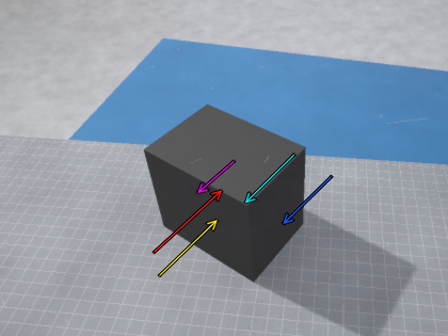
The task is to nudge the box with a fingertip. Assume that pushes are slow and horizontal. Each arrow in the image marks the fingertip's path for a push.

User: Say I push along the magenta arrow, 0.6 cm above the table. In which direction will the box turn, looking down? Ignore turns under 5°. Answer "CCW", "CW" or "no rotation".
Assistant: CCW
